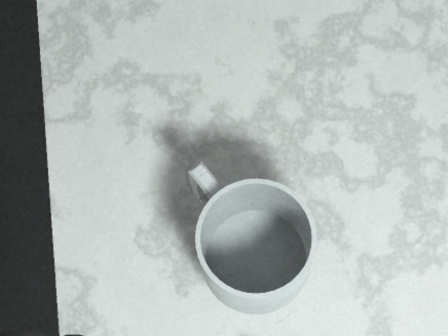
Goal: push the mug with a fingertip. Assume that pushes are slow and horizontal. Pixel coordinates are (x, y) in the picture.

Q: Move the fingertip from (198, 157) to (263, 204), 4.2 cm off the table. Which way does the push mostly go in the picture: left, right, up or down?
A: right

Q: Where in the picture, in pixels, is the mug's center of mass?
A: (250, 245)

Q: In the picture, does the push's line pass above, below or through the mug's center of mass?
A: Above it

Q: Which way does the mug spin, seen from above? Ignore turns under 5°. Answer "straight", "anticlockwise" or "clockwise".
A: clockwise
